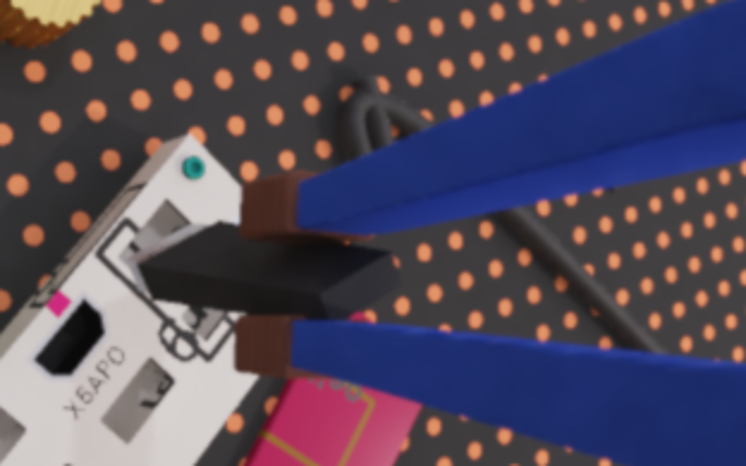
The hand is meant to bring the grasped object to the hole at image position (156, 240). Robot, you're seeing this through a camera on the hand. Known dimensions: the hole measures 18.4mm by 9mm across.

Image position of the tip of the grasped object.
[164, 256]
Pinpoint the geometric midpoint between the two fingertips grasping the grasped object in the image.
[278, 280]
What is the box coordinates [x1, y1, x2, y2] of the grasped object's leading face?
[125, 224, 202, 288]
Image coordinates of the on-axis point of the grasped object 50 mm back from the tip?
[294, 278]
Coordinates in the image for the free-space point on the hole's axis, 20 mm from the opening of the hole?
[195, 234]
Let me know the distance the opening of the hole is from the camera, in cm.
23.3 cm
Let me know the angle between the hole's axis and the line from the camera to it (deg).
24.5°
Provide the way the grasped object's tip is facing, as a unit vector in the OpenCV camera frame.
[-0.47, -0.11, 0.87]
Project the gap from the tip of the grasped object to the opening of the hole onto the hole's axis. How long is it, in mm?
20.1 mm
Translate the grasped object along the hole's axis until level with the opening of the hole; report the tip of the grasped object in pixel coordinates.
[126, 260]
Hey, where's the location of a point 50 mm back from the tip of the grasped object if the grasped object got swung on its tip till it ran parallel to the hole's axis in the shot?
[295, 241]
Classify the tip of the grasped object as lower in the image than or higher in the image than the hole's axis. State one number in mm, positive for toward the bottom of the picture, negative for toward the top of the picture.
3.5
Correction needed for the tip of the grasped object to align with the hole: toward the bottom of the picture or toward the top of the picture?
Up
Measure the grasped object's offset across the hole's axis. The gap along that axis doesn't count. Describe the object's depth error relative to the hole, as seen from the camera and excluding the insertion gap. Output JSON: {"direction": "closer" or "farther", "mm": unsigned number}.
{"direction": "closer", "mm": 7.7}
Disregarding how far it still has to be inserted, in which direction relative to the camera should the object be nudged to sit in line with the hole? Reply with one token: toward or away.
away
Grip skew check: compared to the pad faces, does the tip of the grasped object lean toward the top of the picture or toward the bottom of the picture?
Up
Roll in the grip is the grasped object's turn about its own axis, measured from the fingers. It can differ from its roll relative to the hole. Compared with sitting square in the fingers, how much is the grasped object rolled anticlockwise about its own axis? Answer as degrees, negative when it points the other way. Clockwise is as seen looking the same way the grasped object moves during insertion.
30.8
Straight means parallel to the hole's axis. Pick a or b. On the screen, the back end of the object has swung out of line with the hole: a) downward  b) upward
a
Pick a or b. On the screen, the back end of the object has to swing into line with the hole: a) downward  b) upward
b
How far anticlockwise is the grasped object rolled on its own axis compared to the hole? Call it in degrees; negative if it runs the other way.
-21.2
